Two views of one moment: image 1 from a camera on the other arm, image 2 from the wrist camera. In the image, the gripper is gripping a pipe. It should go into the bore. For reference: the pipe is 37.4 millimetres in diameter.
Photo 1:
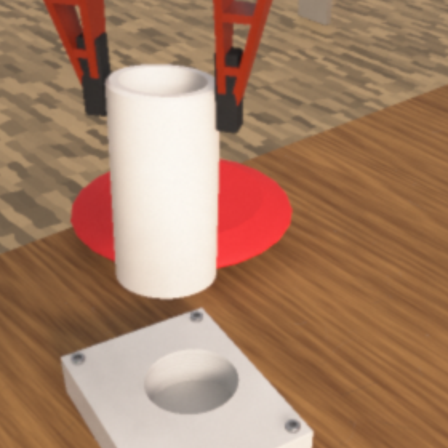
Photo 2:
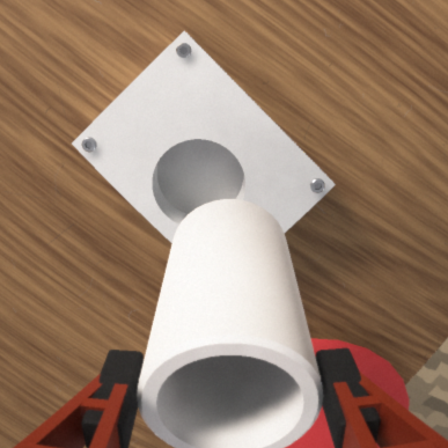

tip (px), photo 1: (166, 271)
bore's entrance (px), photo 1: (191, 380)
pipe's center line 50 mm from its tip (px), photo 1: (164, 147)
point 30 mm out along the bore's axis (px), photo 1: (188, 322)
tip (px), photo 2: (229, 251)
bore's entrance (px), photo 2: (198, 185)
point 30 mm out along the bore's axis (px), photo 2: (195, 206)
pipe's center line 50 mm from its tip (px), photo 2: (229, 342)
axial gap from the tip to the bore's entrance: 4.35 cm
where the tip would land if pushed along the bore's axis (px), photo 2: (227, 212)
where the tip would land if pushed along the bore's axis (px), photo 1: (172, 357)
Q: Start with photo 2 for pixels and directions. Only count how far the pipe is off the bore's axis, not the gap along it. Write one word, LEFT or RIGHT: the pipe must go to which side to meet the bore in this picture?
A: LEFT
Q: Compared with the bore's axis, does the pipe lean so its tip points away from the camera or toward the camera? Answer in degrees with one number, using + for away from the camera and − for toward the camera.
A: -4.9
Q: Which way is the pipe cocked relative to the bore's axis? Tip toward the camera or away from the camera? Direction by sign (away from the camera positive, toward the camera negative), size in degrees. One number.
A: -4.9
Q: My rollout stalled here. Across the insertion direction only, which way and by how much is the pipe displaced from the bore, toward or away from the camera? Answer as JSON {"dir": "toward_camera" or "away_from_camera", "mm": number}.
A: {"dir": "away_from_camera", "mm": 11.1}
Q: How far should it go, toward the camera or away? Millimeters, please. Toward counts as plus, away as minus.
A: +11.1 mm
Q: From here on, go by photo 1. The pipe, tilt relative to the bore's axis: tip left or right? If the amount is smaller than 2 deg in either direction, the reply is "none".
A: left
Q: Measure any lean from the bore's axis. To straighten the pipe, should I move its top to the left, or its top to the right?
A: Top to the left
